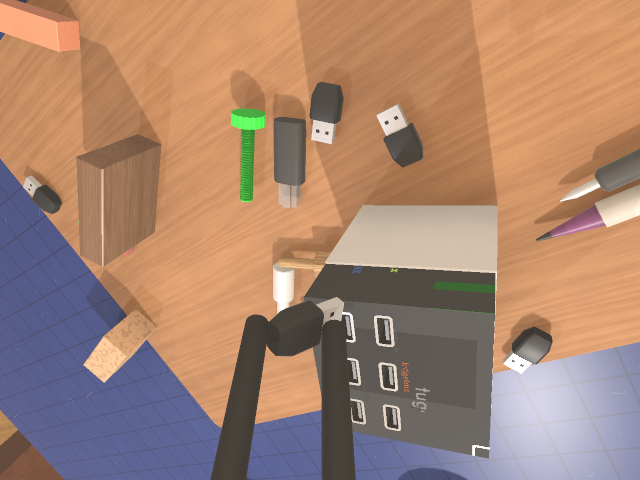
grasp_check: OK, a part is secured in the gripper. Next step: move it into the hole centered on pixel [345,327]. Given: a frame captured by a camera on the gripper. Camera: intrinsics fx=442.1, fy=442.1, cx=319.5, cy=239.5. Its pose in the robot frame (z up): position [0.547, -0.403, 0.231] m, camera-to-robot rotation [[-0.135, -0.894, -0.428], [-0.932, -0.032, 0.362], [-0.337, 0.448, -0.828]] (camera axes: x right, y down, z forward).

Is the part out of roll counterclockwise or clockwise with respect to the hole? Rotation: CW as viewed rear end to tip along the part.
clockwise

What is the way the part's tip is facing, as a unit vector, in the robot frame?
[-0.18, -0.49, -0.85]

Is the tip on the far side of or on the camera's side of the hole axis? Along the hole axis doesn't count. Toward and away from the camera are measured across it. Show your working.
Tip at (338, 312), hole at (345, 327)
Gap along the axis ≈ 4.6 mm
Pushed straight in, it lands at (342, 305)
Its miss has a component of 17.8 px towards the camera
Scale that way ≈ 1.92 px/mm
Offset = 17.8 / 1.92 = 9.3 mm
=> camera's side

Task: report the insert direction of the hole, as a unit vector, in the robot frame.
[0.00, 0.00, -1.00]

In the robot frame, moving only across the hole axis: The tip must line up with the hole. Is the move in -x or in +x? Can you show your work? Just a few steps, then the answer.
Move right ≈ 4.9 mm, along [-0.46, -0.89, 0.00]
Move away from the camera ≈ 9.3 mm, along [-0.89, 0.46, 0.00]
x: 4.9 × -0.46 + 9.3 × -0.89 = -10.5 mm
=> -x

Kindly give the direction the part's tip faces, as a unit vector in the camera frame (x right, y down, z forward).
[0.77, -0.20, 0.61]
